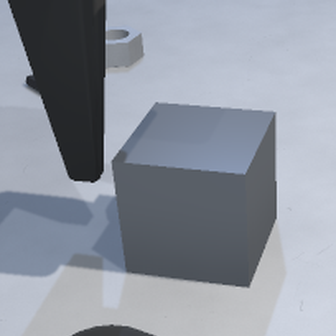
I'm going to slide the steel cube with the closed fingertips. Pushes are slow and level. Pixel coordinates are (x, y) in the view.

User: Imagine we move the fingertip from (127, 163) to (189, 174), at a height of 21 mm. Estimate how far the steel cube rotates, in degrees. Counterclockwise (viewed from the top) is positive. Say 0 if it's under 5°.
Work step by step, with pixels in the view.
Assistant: In the view, it goes mostly right.
The center of mass is at (200, 191). Projected to the push's height, it's at (201, 206).
The push's line passes above the center of mass.
Pushing right, above the center of mass, turns it clockwise.
Answer: -22
